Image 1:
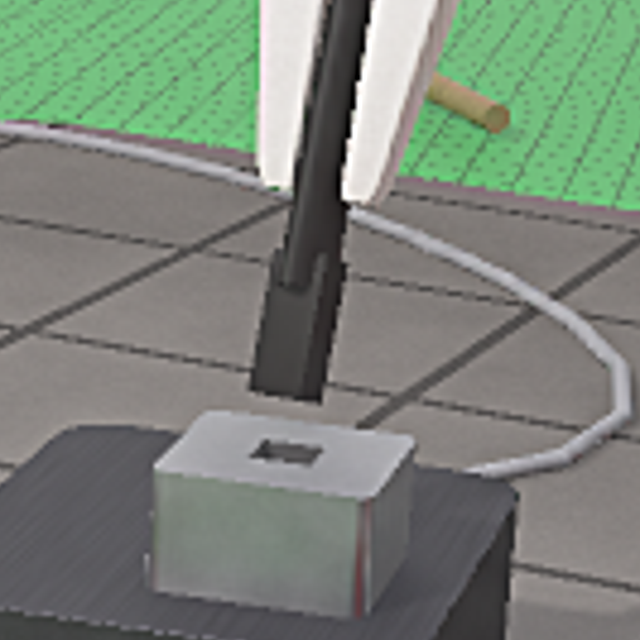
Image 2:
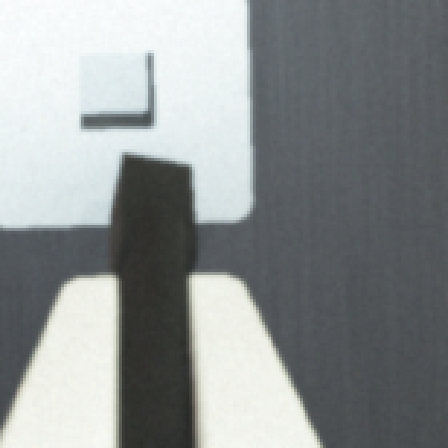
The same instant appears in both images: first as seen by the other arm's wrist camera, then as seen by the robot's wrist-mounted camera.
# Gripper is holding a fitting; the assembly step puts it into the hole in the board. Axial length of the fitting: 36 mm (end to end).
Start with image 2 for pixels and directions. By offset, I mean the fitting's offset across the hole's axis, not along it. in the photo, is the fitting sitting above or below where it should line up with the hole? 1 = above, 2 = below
2
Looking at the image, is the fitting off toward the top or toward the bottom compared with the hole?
It's off toward the bottom of the image.
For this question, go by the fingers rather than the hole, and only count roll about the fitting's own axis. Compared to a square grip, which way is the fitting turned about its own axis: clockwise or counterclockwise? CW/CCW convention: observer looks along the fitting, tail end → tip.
clockwise
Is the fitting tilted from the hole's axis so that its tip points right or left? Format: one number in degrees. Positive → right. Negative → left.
2
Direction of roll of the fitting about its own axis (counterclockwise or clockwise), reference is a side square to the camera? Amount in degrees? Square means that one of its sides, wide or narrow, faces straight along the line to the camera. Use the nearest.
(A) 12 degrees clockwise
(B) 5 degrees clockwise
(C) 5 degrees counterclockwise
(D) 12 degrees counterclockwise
A
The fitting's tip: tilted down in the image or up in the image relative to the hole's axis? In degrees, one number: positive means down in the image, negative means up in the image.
-18
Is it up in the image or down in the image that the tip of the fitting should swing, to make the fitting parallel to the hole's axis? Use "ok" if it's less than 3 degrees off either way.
down
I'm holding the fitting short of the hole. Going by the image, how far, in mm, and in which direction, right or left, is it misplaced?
2.2 mm, right
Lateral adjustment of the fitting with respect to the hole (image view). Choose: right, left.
Left
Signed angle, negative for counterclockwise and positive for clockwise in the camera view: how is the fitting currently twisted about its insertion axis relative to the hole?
12°
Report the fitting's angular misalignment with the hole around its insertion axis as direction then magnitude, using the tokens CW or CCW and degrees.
CW 12
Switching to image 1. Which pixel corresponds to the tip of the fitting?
(284, 398)
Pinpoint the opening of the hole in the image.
(287, 452)
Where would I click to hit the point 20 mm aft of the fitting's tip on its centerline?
(327, 170)
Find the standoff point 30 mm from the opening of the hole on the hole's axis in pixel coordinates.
(311, 103)
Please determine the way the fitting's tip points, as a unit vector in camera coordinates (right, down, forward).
[-0.19, 0.98, 0.06]
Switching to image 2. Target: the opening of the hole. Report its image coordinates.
(117, 90)
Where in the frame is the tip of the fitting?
(150, 188)
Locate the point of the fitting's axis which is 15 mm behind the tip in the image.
(153, 299)
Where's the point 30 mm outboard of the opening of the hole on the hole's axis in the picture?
(137, 149)
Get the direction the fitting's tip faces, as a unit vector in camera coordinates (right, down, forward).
[0.02, -0.29, 0.96]
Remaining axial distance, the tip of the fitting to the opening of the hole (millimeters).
2.7 mm
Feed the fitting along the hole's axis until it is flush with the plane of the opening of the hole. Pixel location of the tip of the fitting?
(148, 182)
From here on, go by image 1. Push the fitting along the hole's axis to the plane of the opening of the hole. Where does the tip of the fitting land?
(282, 428)
